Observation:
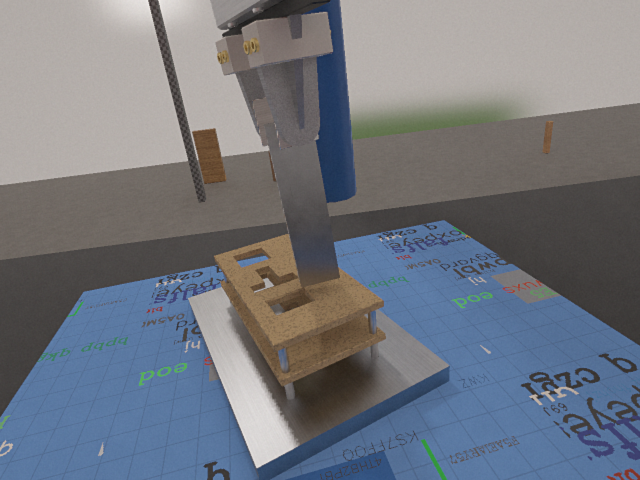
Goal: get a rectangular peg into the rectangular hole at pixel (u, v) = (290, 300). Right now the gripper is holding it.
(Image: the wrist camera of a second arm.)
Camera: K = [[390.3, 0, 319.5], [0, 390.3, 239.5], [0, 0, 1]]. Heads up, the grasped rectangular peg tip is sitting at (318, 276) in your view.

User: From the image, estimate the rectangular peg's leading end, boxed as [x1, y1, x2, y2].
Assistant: [298, 266, 340, 287]
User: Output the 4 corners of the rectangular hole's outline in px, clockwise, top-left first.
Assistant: (266, 301), (303, 287), (315, 299), (276, 314)
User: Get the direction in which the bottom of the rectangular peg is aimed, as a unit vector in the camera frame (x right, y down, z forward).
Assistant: [0.18, 0.90, 0.40]
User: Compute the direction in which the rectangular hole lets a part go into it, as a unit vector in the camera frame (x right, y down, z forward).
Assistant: [0.11, 0.91, 0.40]
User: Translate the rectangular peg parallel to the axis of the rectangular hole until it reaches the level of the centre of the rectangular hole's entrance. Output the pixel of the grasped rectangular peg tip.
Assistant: (320, 288)
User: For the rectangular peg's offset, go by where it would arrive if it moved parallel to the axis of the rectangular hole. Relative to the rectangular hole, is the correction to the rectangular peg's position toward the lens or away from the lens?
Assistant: Toward the lens
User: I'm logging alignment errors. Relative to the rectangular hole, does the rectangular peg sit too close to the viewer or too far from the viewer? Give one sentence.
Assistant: It sits too far from the viewer.
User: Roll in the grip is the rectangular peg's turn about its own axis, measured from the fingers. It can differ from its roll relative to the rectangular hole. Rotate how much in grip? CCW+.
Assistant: +20.8°
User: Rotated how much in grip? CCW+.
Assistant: -20.8°
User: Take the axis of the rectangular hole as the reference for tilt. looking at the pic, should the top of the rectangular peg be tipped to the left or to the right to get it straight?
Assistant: right
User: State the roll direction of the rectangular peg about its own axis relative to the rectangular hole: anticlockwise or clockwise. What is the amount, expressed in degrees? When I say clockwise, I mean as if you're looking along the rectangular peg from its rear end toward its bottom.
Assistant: Clockwise, 16.8°
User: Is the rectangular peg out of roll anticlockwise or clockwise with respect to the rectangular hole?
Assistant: Clockwise
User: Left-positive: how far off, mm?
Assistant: -19.4 mm
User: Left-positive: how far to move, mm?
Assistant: 19.4 mm
